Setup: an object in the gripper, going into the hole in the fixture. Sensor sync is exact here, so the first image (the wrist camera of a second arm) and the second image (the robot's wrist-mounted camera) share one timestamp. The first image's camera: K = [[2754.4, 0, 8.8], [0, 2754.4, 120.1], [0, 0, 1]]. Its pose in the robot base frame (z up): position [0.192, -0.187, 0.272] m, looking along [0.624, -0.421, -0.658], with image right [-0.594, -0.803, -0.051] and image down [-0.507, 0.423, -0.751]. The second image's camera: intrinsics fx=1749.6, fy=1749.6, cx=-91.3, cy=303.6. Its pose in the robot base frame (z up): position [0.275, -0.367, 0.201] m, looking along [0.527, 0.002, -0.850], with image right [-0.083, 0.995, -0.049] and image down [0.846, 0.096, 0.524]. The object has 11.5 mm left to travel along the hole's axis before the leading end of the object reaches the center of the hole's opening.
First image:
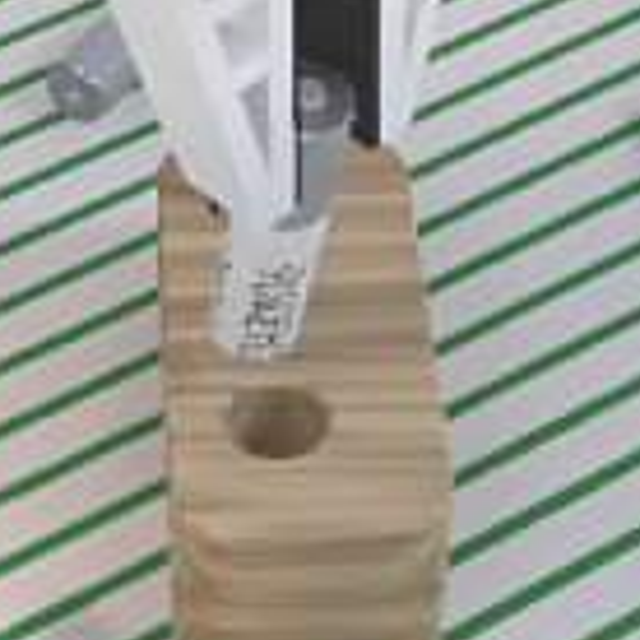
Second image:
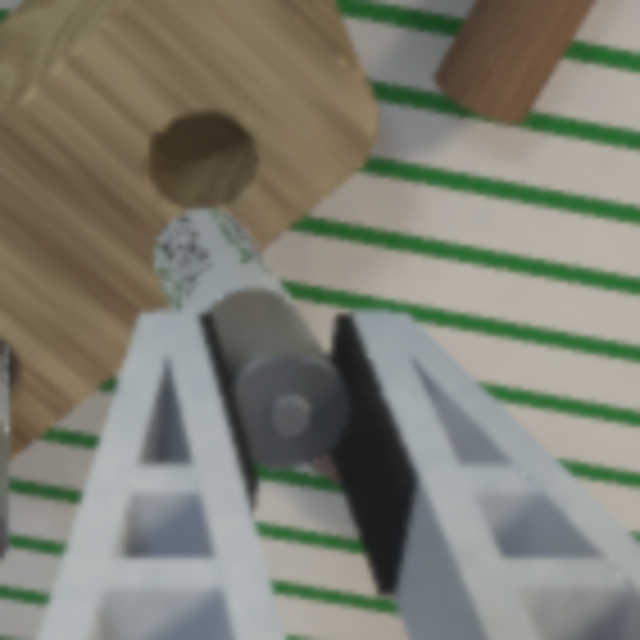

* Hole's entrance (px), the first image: [275, 416]
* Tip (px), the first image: [252, 325]
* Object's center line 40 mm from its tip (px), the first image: [301, 120]
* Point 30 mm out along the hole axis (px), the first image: [278, 234]
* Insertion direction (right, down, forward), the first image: [0.05, 0.75, 0.66]
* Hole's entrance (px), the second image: [203, 165]
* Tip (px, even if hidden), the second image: [202, 254]
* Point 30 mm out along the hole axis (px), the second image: [232, 309]
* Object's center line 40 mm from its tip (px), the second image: [277, 395]
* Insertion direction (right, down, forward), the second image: [0.05, -0.52, 0.85]
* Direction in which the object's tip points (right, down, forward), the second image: [0.00, -0.32, 0.95]
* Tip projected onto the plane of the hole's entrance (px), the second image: [192, 203]
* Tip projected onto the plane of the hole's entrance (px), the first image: [251, 392]
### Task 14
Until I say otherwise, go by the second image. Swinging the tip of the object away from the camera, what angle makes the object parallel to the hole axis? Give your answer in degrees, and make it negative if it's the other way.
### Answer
-12
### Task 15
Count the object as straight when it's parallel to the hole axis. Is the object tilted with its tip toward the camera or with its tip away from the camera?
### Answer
It's tilted 12° with its tip away from the camera.
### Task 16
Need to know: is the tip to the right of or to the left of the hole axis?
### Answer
Left
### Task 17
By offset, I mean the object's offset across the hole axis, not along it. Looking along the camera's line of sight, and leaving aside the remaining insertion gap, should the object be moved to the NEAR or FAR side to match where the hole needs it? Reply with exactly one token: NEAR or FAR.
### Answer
NEAR
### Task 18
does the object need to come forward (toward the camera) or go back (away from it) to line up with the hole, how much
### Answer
forward, 4.4 mm
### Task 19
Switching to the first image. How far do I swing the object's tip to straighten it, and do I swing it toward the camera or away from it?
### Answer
11°, toward the camera
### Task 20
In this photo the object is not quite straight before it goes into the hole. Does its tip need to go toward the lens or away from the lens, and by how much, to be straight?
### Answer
Toward the lens, 11°
